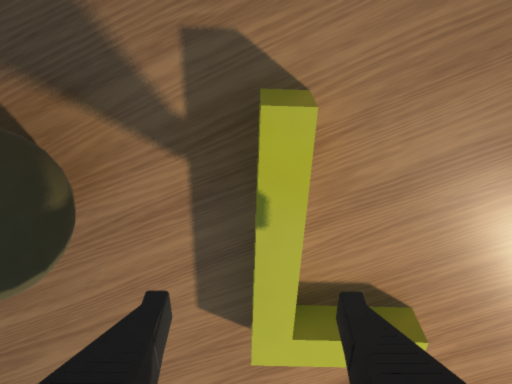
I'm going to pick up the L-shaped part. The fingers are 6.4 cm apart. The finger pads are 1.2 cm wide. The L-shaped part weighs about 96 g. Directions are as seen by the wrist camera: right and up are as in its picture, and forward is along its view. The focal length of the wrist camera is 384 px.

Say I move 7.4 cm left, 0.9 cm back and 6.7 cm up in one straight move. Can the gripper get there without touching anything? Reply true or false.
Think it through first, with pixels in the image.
Path of the gripper's tip: (254, 304) to (49, 127)
Height above the table: 5.2 cm to 2.7 cm
After 4.3 cm, a finger hits the ball at (46, 227).
Answer: false

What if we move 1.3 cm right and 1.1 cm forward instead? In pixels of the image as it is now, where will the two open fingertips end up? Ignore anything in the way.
(209, 296) and (363, 297)

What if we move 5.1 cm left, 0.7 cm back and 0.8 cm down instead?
(28, 332) and (203, 333)

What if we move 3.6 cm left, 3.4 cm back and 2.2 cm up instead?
(21, 264) and (238, 265)

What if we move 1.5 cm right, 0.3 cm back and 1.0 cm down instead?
(209, 331) and (378, 332)

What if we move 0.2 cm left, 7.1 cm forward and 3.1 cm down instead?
(195, 321) and (307, 322)
